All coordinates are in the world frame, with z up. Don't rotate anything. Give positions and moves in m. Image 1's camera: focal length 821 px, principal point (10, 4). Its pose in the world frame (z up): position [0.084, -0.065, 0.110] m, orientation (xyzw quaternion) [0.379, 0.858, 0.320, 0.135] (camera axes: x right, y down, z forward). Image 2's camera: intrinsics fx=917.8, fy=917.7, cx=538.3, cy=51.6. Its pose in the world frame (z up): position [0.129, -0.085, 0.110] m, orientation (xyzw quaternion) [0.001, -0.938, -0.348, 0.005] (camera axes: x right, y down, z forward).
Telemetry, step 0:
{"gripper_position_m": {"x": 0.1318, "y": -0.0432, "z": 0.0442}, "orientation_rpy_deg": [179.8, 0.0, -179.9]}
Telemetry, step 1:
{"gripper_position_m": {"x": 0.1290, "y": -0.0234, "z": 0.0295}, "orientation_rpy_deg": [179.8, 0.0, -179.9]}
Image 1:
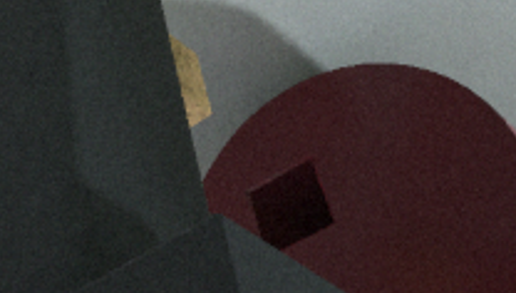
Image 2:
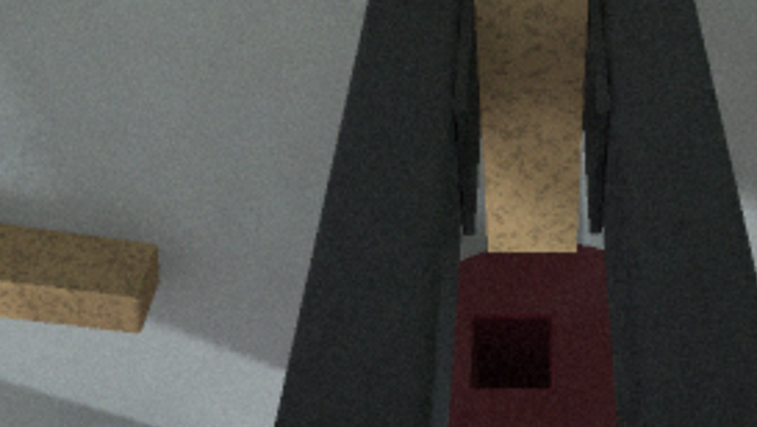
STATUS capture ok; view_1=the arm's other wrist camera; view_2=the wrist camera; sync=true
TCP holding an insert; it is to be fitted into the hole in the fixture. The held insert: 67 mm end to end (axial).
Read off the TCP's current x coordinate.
0.1290 m

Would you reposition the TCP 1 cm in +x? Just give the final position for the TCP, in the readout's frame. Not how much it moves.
{"x": 0.1390, "y": -0.0234, "z": 0.0295}

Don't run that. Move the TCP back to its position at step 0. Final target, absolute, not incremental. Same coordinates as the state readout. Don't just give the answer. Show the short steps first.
Now at {"x": 0.1290, "y": -0.0234, "z": 0.0295}
Move by {"x": 0.0028, "y": -0.0198, "z": 0.0147}
x: 0.1290 + 0.0028 = 0.1318
y: -0.0234 - 0.0198 = -0.0432
z: 0.0295 + 0.0147 = 0.0442
Final answer: {"x": 0.1318, "y": -0.0432, "z": 0.0442}

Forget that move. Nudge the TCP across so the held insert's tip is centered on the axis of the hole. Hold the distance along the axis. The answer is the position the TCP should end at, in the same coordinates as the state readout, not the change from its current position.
{"x": 0.1321, "y": -0.0234, "z": 0.0296}
